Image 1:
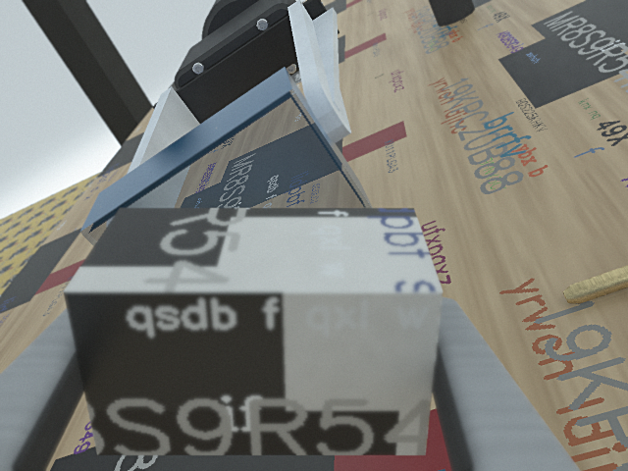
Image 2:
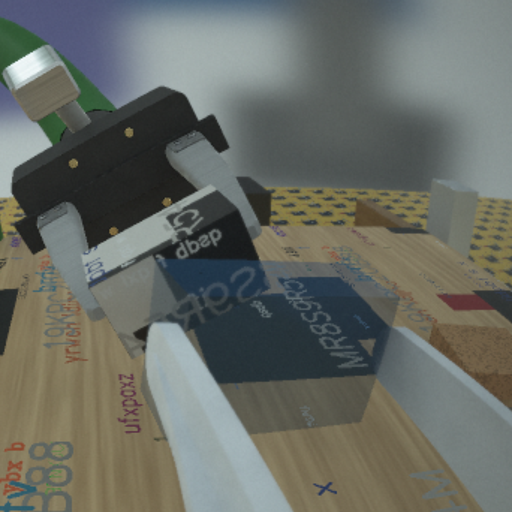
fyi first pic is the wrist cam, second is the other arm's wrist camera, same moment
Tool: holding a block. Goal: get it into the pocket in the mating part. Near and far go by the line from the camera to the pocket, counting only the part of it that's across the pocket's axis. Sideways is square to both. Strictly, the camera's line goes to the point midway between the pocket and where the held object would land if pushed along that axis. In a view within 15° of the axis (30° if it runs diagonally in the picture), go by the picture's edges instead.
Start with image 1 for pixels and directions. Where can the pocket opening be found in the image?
[231, 223]
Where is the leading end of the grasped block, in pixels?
[269, 281]
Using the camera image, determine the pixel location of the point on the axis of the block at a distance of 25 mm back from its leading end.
[259, 362]
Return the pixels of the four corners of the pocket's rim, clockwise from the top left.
[88, 233], [290, 97], [368, 214], [181, 331]
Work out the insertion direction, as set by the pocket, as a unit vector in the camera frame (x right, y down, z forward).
[-0.11, -0.44, 0.89]
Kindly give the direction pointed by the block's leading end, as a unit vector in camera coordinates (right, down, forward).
[0.00, -0.45, 0.89]
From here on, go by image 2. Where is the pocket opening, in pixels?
[249, 325]
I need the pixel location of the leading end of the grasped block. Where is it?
[184, 287]
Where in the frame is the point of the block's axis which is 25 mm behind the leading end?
[167, 258]
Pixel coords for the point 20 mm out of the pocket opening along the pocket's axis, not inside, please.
[221, 296]
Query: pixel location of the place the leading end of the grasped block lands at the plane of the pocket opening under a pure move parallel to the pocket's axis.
[224, 332]
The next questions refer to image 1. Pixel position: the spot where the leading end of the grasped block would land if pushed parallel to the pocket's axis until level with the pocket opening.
[262, 212]
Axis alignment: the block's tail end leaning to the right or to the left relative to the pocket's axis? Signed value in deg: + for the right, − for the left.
-7
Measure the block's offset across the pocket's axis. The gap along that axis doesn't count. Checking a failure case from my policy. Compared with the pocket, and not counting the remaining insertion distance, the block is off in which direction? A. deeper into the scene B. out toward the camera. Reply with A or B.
B
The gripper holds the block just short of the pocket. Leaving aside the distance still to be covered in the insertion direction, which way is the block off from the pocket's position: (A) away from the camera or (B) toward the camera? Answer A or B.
B
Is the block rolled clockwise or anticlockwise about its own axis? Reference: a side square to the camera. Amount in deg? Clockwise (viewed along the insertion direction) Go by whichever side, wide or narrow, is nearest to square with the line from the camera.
anticlockwise, 8°
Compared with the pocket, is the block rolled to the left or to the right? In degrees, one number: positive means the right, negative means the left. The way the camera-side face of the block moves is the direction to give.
33
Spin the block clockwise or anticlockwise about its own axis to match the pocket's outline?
anticlockwise
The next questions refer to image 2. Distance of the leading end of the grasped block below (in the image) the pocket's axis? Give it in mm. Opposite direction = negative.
6.5
